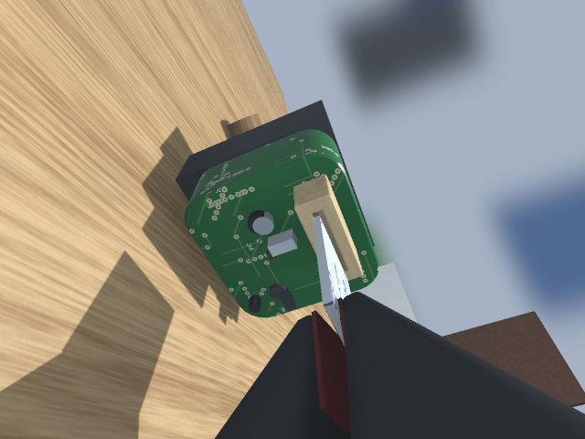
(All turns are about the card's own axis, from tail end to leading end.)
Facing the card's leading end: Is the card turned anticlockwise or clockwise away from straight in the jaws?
Anticlockwise
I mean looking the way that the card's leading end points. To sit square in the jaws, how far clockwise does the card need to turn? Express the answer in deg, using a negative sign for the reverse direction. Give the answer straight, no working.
-12
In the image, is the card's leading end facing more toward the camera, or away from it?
Away
